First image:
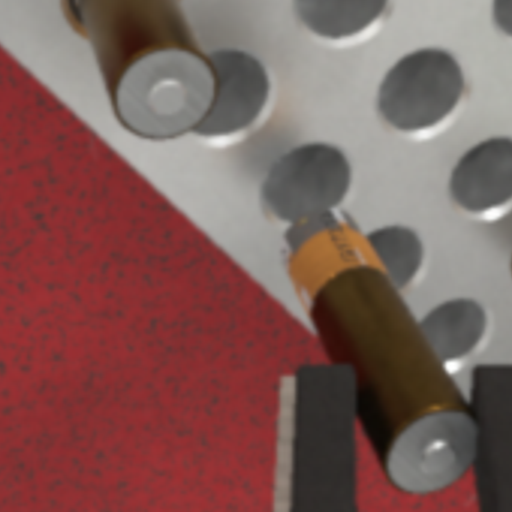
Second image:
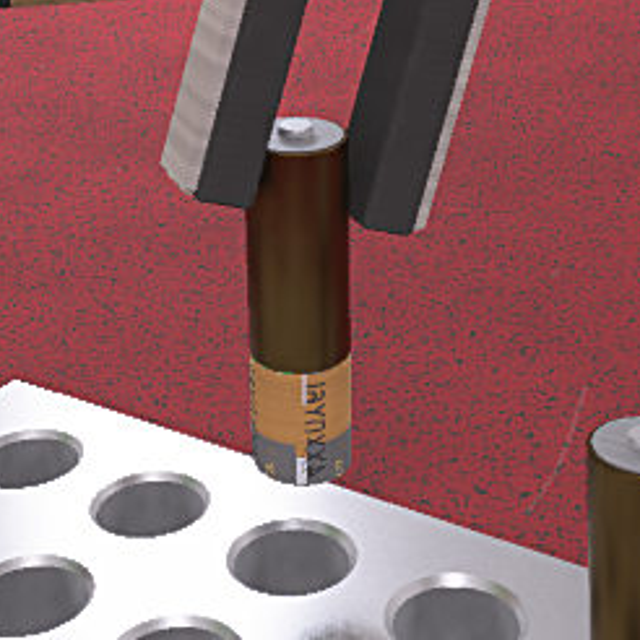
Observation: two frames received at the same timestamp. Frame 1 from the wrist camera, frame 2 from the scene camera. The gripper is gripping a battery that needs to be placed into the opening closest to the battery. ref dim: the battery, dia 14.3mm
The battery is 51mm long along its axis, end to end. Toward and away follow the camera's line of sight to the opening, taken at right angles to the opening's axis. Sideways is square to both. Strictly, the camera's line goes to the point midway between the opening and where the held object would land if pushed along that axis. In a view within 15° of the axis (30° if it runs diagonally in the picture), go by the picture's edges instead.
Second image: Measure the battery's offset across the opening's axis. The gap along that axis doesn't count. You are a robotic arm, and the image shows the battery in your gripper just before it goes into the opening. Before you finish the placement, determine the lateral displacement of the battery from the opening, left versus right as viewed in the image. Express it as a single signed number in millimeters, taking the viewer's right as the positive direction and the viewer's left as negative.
+2.5 mm
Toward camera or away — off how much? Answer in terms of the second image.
2.1 mm away from the camera.
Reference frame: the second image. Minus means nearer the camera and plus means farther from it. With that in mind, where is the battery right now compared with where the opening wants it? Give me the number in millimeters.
+2.1 mm
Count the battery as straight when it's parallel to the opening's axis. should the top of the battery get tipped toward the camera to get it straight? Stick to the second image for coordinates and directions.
no
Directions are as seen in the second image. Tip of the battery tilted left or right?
Left
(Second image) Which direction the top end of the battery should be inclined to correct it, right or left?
It should be inclined to the left.
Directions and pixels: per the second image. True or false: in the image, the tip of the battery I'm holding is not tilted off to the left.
False
